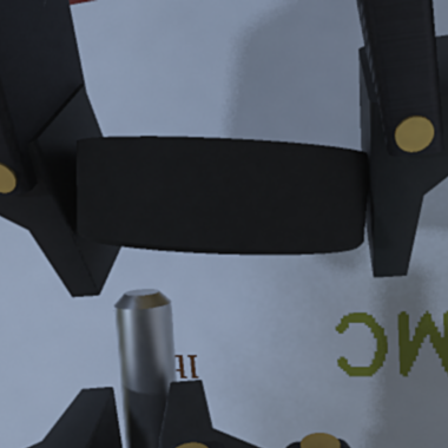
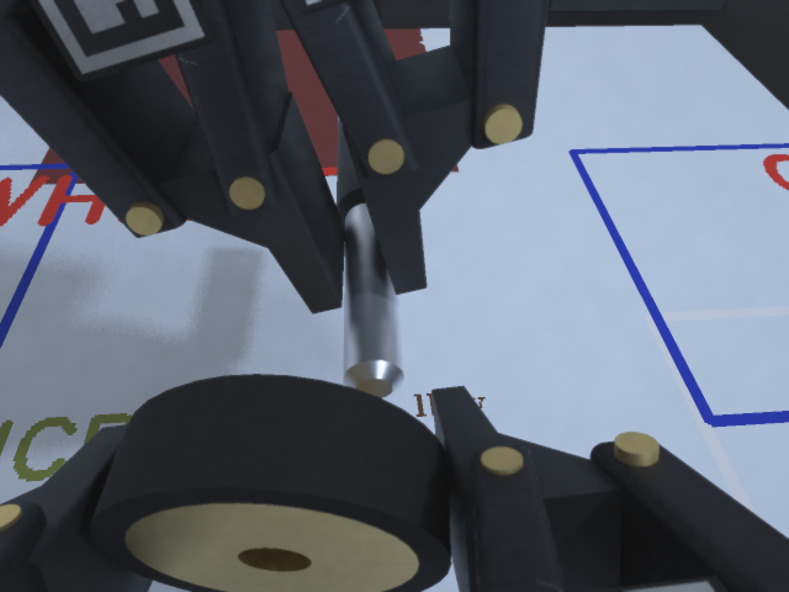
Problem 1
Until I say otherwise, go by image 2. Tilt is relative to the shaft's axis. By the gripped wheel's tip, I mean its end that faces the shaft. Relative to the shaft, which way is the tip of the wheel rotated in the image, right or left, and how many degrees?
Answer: Right, 4 degrees

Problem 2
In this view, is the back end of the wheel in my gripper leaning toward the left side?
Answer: Yes

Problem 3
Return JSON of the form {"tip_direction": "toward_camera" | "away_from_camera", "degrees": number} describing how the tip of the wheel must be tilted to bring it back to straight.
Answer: {"tip_direction": "away_from_camera", "degrees": 2}

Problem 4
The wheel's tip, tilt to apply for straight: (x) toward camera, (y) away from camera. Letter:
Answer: y

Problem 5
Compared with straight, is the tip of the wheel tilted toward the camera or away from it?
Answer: The tip is tilted 2° toward the camera.

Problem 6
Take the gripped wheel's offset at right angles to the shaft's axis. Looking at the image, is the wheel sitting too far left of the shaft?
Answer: Yes

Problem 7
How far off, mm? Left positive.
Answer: 11.9 mm

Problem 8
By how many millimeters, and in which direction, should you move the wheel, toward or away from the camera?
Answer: 6.5 mm toward the camera

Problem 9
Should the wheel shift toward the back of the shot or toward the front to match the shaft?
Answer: Toward the front

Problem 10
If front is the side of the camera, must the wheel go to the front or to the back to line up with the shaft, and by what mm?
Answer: To the front, 6.5 mm.
